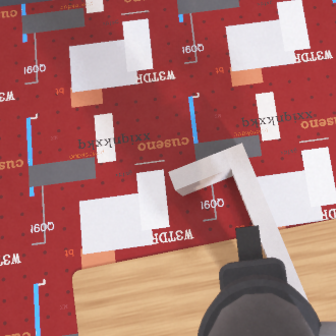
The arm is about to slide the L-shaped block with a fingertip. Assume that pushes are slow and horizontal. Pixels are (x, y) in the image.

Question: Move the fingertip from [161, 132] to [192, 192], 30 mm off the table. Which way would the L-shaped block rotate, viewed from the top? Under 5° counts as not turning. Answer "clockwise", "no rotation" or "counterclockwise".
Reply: counterclockwise
